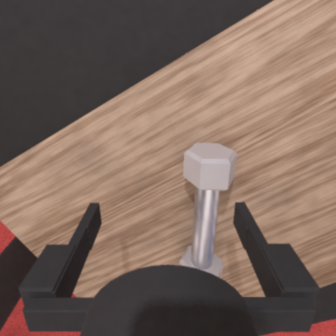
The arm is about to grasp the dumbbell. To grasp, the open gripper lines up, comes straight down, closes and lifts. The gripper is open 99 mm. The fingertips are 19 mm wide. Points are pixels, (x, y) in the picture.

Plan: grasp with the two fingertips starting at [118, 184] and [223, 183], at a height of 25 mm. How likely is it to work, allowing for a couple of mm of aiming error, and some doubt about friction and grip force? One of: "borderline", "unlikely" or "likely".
unlikely
